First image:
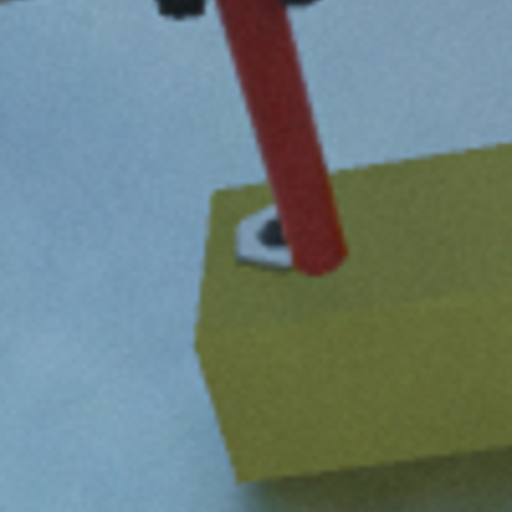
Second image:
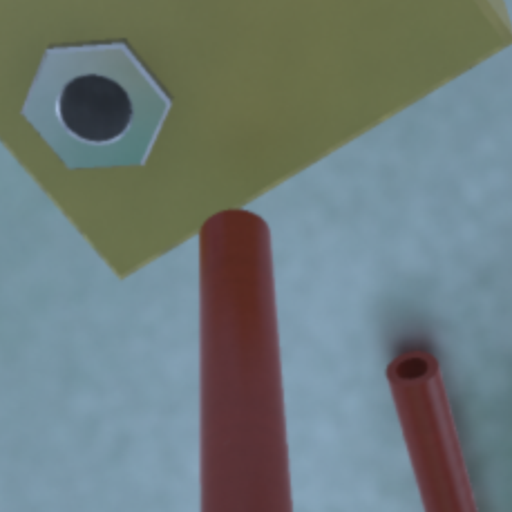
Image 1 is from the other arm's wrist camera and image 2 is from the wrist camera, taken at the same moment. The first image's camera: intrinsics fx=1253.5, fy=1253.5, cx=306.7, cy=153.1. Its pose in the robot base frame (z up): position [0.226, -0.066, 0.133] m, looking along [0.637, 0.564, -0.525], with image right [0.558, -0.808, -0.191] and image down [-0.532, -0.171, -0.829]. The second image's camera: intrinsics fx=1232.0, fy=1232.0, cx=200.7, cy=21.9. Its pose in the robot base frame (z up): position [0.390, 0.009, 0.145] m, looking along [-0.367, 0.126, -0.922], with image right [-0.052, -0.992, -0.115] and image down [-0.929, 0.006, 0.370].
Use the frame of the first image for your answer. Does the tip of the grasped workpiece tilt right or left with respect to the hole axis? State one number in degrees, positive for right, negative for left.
2
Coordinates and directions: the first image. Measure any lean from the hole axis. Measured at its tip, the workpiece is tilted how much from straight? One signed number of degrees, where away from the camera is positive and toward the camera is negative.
+11°
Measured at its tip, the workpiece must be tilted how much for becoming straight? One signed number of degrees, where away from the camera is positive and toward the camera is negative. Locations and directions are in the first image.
-11°
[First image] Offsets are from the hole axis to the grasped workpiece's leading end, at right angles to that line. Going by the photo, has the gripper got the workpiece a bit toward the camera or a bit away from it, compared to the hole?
A bit toward the camera, 18.1 mm.
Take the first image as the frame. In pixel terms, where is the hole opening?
[284, 230]
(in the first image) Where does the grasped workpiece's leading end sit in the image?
[319, 254]
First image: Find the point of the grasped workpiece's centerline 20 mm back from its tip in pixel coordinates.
[288, 142]
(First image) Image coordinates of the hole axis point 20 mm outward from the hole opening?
[254, 113]
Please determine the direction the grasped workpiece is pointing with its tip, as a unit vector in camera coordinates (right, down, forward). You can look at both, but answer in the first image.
[0.19, 0.71, 0.68]
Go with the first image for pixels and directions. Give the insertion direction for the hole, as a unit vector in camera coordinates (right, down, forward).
[0.19, 0.83, 0.53]
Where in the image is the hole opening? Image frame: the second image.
[94, 109]
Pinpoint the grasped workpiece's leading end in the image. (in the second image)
[234, 237]
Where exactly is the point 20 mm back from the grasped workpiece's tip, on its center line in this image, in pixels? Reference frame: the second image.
[241, 386]
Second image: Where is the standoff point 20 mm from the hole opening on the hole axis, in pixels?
[52, 205]
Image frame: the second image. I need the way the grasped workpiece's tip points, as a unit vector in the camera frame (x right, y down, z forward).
[0.00, -0.51, 0.86]
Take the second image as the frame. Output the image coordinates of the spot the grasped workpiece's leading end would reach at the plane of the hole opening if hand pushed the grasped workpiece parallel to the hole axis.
[241, 199]
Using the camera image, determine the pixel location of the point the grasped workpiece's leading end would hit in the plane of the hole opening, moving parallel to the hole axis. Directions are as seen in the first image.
[330, 299]
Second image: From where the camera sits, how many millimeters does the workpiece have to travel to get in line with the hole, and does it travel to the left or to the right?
17.8 mm, to the left
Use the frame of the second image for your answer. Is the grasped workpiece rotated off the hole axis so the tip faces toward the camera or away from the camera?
toward
